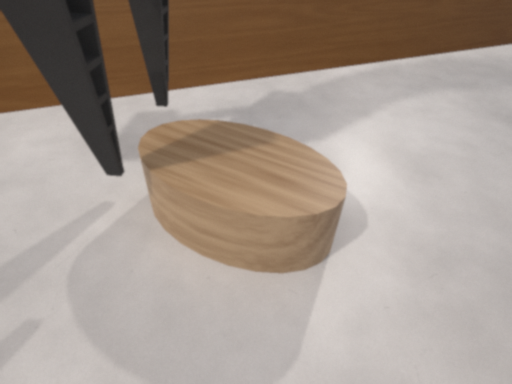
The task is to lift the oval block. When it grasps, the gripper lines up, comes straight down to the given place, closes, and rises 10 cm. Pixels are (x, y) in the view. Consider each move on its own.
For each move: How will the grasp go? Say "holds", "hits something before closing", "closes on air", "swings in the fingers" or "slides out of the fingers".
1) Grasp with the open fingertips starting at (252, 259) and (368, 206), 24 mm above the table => slides out of the fingers
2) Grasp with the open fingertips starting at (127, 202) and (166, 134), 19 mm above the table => slides out of the fingers
